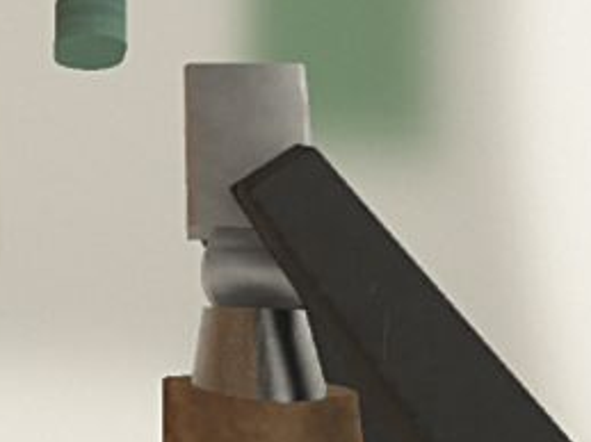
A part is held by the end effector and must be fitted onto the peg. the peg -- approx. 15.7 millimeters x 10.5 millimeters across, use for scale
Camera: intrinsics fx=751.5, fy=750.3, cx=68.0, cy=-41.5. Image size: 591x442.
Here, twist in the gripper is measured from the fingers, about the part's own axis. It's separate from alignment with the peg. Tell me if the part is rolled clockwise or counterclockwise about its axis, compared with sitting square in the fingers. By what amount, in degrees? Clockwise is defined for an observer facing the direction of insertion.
Counterclockwise, 10°
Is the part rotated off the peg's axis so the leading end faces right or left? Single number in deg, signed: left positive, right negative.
-1
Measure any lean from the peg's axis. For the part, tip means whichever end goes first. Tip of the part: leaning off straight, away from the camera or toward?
Toward
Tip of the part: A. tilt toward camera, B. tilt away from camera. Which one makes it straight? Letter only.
B
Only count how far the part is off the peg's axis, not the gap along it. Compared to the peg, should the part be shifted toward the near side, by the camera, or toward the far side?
Toward the near side, 13.8 mm.
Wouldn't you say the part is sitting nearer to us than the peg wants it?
No
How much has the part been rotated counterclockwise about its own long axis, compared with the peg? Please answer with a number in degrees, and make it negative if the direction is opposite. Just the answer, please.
10
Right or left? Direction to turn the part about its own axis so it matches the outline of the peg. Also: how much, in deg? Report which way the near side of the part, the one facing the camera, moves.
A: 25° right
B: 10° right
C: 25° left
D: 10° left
B
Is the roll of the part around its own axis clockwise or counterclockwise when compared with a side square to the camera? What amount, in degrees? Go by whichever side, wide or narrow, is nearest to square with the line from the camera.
Clockwise, 5°
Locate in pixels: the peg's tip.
(89, 53)
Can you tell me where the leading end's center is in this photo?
(238, 83)
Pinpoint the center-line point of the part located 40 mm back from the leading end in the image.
(254, 368)
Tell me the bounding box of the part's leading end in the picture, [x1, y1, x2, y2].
[183, 61, 306, 101]
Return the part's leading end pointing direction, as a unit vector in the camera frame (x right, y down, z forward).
[0.04, -0.91, 0.42]
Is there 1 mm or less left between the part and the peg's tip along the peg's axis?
Yes
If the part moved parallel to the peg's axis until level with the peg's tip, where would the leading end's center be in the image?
(238, 79)
